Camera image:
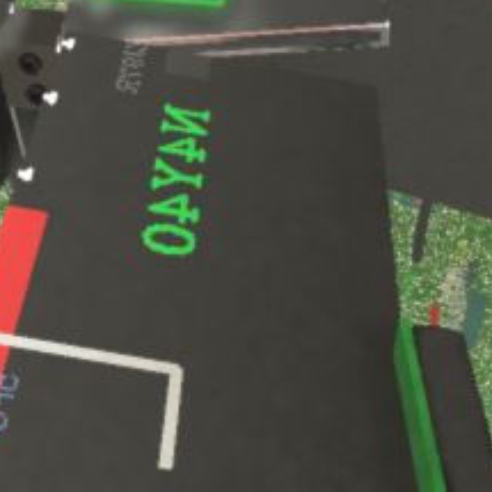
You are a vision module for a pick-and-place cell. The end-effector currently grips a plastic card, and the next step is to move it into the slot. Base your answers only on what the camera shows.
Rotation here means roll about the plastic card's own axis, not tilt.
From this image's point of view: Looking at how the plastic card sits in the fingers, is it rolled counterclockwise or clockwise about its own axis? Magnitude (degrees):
9 degrees clockwise

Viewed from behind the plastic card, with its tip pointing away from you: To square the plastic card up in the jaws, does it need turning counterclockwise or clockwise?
counterclockwise
